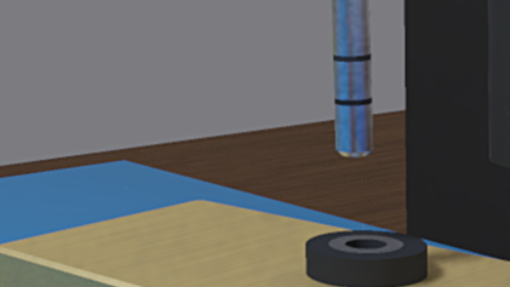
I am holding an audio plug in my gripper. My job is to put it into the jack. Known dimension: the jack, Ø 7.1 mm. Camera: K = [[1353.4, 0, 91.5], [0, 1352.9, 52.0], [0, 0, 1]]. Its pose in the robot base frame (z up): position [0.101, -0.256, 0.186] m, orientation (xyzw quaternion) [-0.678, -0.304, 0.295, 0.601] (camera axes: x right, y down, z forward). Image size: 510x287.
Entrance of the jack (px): (365, 244)
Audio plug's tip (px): (354, 154)
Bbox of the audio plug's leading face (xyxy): [341, 151, 367, 157]
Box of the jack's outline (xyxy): [344, 239, 386, 249]
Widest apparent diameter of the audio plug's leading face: 26 px
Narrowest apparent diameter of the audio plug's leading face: 5 px
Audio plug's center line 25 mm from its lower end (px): (350, 9)
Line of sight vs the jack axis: 76°
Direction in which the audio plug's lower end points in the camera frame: [0.05, 0.99, 0.13]
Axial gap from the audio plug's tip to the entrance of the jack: 15.0 mm
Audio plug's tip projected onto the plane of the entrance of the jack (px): (355, 239)
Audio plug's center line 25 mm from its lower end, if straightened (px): (352, 9)
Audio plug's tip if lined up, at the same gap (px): (364, 157)

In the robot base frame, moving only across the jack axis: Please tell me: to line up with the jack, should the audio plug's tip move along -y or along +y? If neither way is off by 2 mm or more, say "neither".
neither

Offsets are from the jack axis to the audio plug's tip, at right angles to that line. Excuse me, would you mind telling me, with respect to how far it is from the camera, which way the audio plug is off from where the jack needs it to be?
Too far from the camera

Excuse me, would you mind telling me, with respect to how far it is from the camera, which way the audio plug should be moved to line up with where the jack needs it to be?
Nearer the camera

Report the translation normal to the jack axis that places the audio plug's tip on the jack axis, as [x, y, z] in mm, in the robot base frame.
[3.2, -1.3, 0.0]

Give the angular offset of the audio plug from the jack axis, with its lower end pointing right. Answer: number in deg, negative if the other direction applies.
1

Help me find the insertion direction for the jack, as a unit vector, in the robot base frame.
[0.00, 0.00, -1.00]
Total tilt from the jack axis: 2°
